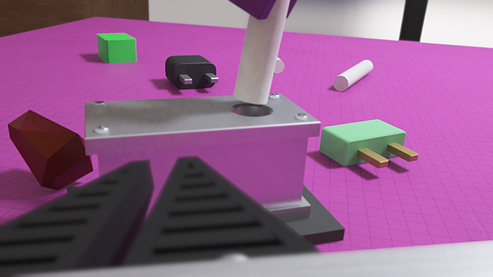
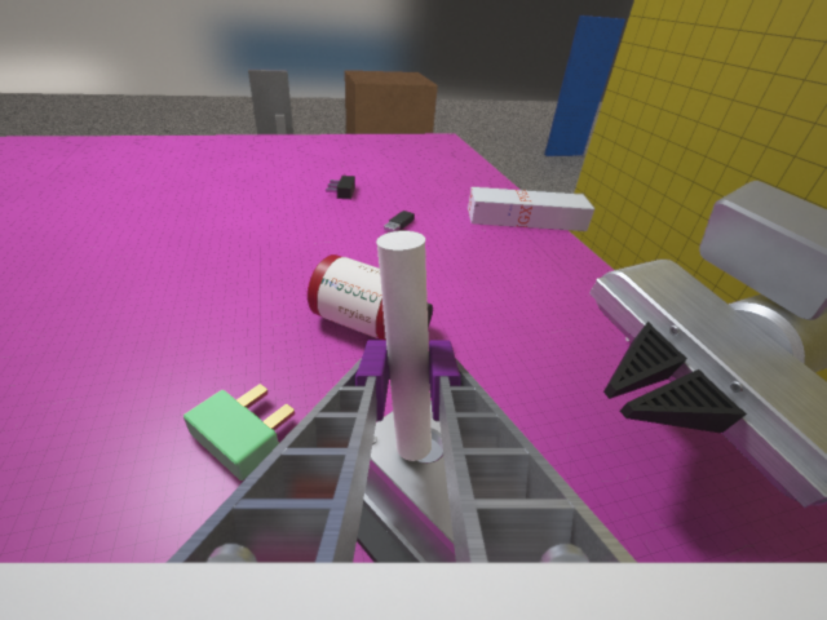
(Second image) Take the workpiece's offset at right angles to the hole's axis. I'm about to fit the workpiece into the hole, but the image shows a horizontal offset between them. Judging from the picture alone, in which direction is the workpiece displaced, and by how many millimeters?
Left, 4.3 mm.
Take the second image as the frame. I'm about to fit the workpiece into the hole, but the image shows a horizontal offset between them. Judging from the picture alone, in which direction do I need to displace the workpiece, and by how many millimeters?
Right, 4.3 mm.
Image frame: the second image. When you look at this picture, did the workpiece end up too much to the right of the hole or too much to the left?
left
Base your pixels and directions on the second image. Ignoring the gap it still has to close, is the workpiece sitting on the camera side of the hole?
Yes
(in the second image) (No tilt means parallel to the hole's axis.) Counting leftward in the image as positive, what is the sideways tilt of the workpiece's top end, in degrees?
7°
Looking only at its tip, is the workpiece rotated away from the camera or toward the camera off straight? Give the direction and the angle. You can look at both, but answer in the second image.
Toward the camera, 5°
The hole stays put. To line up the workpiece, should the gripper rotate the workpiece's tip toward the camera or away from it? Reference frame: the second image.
Rotate the tip 5° away from the camera.
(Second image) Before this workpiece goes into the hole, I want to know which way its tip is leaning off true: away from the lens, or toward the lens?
Toward the lens
